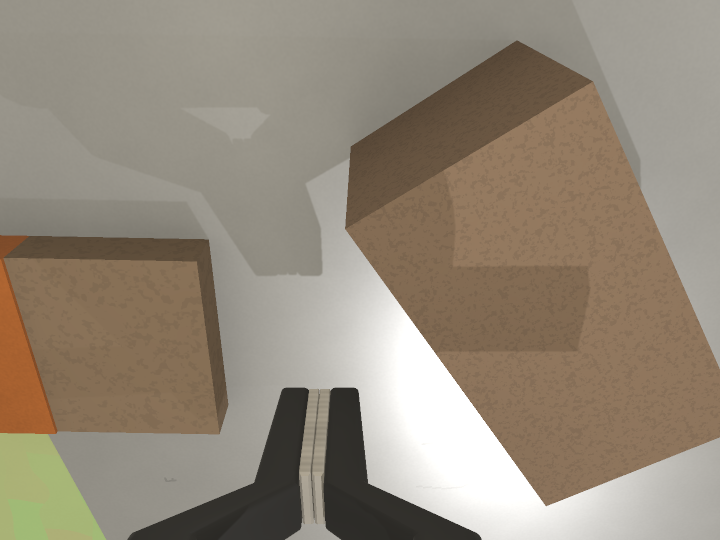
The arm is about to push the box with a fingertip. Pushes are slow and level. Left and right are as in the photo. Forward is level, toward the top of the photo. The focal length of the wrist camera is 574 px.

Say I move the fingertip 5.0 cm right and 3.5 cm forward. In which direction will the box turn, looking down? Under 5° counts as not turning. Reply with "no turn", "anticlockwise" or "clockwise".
no turn

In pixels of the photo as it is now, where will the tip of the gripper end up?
(567, 279)

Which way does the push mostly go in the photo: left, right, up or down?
right

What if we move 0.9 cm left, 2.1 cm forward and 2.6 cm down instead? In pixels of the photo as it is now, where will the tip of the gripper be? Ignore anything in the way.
(290, 276)

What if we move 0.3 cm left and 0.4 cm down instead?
(308, 401)

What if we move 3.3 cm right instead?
(463, 411)

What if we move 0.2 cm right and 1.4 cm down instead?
(331, 371)

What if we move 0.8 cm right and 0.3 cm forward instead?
(354, 403)

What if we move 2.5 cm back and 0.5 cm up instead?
(323, 507)
